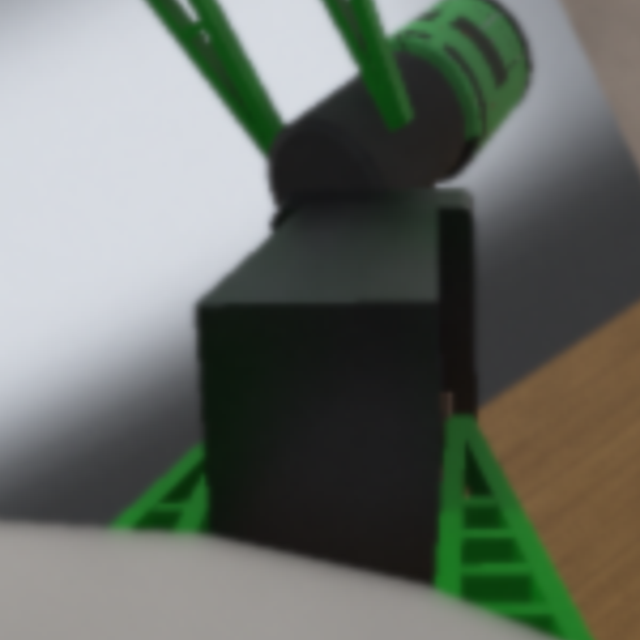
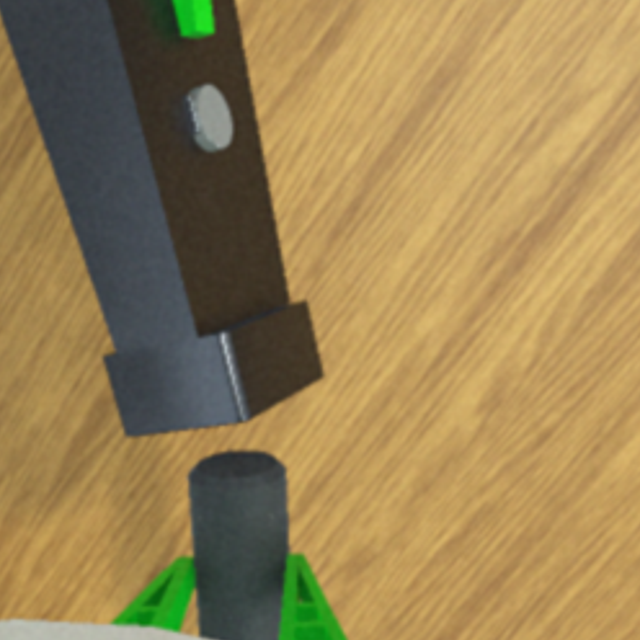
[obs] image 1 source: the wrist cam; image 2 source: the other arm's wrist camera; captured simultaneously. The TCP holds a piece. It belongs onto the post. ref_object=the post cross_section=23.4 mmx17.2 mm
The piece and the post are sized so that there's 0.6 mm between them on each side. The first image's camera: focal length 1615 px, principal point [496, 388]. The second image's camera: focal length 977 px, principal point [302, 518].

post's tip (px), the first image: [326, 196]
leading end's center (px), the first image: [382, 303]
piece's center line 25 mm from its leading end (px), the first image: [371, 348]
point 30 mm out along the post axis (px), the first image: [264, 253]
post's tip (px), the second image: [236, 463]
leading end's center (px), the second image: [228, 406]
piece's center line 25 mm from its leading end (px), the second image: [194, 273]
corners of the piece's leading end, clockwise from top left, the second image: [121, 439], [214, 393], [328, 376], [247, 422]
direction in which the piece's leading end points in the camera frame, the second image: [0.23, 0.93, 0.29]
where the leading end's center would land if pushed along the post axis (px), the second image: [230, 442]
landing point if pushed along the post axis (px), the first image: [393, 289]
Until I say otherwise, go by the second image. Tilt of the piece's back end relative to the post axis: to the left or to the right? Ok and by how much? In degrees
11° left
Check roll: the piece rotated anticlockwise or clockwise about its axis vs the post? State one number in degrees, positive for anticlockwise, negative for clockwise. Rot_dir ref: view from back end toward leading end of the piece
-26
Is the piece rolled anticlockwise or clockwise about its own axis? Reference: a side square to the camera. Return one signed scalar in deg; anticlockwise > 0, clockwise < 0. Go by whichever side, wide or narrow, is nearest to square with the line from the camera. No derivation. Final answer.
-33
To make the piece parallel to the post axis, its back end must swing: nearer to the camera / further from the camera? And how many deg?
1° nearer
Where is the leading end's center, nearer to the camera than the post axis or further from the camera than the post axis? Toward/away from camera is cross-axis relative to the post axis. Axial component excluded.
further
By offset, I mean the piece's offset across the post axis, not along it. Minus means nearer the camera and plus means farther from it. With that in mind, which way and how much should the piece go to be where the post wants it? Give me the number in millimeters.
-17 mm
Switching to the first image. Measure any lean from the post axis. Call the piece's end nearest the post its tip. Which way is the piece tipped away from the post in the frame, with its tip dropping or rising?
dropping
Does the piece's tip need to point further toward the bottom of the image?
No
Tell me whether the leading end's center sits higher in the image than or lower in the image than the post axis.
lower
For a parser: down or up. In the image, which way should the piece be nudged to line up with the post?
up
